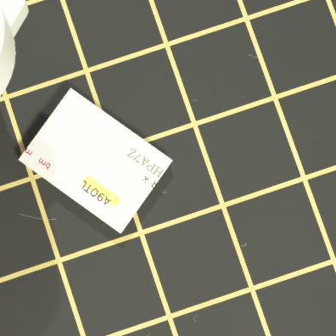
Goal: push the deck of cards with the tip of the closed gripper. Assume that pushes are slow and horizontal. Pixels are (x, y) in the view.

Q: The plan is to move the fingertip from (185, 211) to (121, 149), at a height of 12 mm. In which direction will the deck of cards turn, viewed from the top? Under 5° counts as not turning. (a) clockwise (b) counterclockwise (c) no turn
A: b
